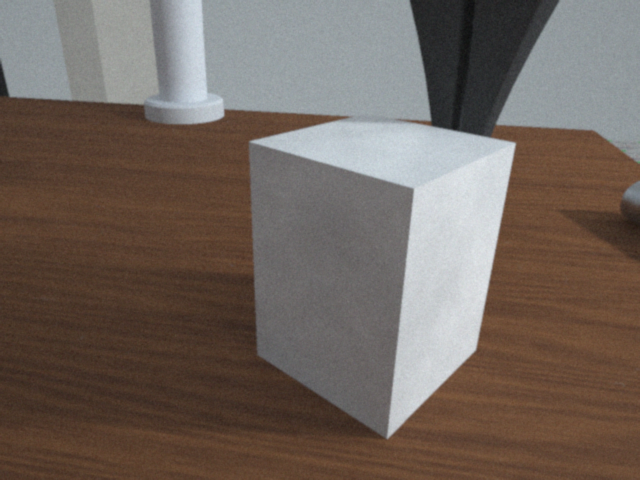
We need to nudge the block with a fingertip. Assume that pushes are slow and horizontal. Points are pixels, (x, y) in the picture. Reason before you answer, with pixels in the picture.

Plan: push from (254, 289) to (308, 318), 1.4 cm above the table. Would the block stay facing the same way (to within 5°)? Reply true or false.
Center of mass: (375, 257)
Looking along the push, its line passes 1.5 cm right of the center of mass.
Pushing on the right turns it counterclockwise.
Answer: false
